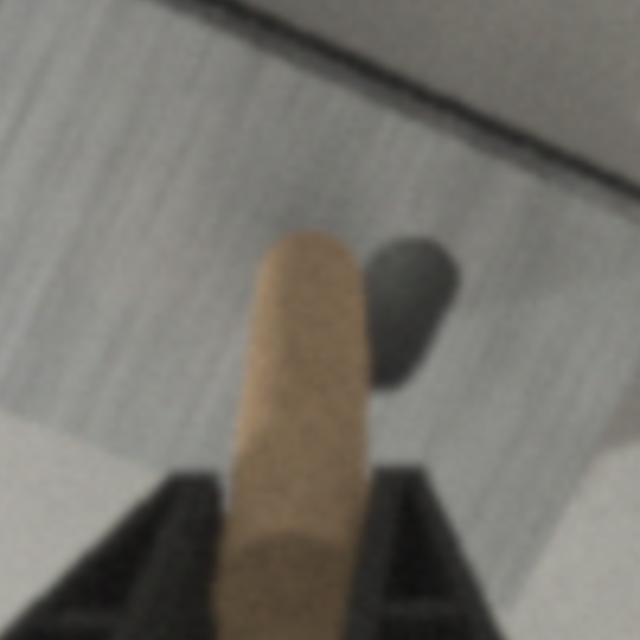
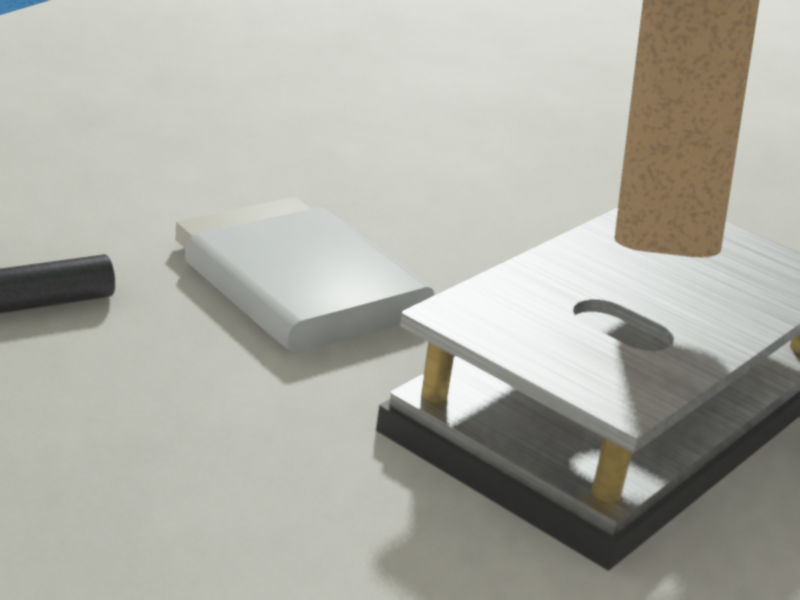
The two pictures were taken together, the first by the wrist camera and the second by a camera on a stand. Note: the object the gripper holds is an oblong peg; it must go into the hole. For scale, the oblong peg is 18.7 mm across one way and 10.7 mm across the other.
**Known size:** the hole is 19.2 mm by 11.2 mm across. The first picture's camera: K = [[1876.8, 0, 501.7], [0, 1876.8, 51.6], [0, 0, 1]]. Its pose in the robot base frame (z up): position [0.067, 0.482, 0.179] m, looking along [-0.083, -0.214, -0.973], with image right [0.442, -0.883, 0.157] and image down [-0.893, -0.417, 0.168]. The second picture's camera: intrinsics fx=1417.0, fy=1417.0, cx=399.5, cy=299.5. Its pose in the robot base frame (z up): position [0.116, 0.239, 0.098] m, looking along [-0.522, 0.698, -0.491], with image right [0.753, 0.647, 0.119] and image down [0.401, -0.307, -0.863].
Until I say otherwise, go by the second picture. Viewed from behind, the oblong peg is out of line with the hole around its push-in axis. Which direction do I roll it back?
Clockwise
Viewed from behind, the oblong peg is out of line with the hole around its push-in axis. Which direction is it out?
Counterclockwise
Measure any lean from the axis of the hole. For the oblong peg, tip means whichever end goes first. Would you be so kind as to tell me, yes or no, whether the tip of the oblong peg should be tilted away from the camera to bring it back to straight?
Yes
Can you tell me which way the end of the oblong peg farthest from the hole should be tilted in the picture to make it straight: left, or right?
Right
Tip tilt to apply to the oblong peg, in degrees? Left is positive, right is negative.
+5°
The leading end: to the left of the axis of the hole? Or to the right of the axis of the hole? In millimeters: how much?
right, 4 mm
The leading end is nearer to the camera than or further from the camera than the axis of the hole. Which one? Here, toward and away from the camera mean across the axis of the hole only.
further
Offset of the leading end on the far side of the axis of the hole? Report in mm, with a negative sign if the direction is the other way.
+10
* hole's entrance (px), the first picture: [395, 315]
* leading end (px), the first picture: [312, 315]
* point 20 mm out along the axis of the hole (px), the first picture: [415, 375]
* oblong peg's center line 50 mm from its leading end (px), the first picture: [298, 564]
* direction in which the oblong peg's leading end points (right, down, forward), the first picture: [-0.07, -0.26, 0.96]
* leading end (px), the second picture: [667, 243]
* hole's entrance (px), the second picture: [622, 324]
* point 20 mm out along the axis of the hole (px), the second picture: [646, 222]
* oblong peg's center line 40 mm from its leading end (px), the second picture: [698, 17]
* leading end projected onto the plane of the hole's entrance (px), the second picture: [652, 303]
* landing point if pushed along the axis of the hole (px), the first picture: [306, 281]
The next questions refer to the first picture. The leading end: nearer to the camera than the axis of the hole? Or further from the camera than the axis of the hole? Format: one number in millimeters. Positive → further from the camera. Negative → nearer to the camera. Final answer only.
-7
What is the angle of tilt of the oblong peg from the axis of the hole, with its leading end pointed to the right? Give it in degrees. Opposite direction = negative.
+6
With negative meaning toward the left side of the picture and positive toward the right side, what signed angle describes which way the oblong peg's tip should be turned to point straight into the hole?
-6°
